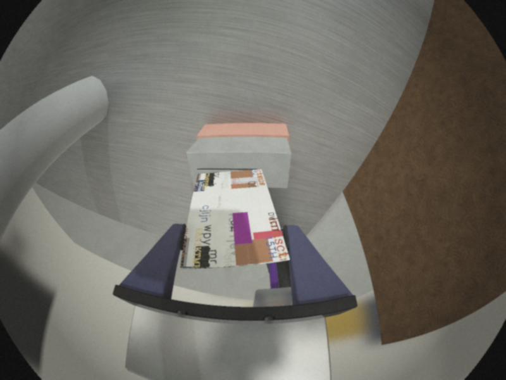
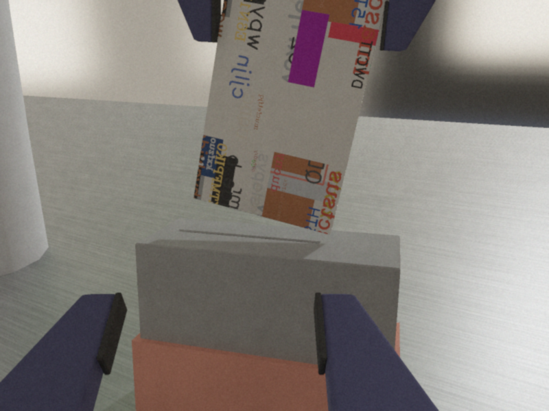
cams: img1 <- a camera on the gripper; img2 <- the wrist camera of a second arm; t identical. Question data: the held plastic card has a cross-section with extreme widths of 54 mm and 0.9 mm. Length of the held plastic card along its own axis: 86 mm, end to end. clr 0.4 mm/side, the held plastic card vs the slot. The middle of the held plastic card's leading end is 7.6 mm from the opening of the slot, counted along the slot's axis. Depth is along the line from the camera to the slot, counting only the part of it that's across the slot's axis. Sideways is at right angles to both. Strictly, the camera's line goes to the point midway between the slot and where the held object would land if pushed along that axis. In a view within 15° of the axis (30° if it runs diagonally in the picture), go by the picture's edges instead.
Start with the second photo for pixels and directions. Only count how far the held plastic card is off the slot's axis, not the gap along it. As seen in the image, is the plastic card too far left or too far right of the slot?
Too far right
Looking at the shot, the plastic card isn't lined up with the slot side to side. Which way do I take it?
Left
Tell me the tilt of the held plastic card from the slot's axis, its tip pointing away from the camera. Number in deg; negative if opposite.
3.3
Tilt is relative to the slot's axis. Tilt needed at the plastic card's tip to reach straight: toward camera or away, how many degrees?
Toward, 3.3°
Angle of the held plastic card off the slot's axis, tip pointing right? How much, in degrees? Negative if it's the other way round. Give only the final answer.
-10.2
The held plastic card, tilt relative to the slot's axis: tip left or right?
Left
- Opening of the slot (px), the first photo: [226, 169]
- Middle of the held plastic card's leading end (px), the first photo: [229, 171]
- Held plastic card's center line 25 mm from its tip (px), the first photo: [230, 189]
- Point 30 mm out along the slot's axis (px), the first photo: [218, 190]
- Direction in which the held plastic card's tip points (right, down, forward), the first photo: [-0.13, -0.60, 0.79]
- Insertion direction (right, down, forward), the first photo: [0.06, -0.60, 0.80]
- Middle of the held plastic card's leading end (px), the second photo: [260, 215]
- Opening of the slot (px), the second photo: [246, 236]
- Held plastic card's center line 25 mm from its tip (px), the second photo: [272, 150]
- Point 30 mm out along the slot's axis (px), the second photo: [245, 156]
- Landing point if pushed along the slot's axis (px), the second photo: [259, 235]
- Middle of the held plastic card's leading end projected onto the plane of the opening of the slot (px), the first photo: [231, 167]
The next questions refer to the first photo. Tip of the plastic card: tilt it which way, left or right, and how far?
10.0° to the right
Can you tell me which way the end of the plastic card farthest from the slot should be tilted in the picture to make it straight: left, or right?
Left
